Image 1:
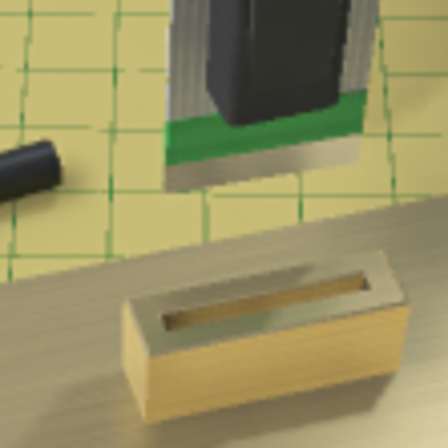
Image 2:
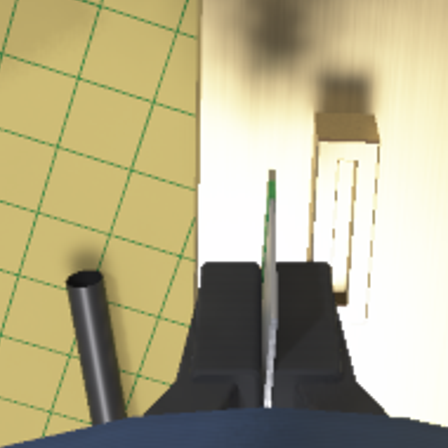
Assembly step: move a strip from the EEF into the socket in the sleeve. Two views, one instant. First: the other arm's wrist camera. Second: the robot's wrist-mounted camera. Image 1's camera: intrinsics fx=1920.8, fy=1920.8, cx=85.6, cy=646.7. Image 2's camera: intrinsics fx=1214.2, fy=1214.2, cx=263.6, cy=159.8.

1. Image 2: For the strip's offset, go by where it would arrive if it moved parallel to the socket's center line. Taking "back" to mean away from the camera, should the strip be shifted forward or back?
back
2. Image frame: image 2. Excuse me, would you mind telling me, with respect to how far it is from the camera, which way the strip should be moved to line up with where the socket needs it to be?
Farther from the camera
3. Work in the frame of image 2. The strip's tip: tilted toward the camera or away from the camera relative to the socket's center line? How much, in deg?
0 deg
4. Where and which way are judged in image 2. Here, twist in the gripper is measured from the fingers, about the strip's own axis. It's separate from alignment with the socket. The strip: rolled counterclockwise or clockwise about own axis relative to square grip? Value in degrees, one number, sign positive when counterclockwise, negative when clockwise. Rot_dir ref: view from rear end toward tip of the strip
-4
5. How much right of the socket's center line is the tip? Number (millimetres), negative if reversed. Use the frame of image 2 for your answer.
-11
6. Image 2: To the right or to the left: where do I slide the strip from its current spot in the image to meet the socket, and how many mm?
To the right, 11 mm
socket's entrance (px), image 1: (267, 300)
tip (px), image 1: (260, 175)
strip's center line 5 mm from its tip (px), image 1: (263, 139)
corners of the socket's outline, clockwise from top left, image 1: (161, 313), (364, 272), (371, 287), (168, 328)
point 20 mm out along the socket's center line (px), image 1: (281, 159)
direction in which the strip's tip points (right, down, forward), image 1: [0.00, 0.58, 0.82]
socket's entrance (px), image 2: (342, 235)
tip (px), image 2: (266, 241)
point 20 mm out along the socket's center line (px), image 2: (351, 301)
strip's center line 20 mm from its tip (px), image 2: (266, 312)
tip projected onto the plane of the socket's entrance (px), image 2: (266, 218)
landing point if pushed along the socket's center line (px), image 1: (256, 227)
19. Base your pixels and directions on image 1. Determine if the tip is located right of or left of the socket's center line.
left
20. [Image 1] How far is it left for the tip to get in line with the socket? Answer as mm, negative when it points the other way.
-2
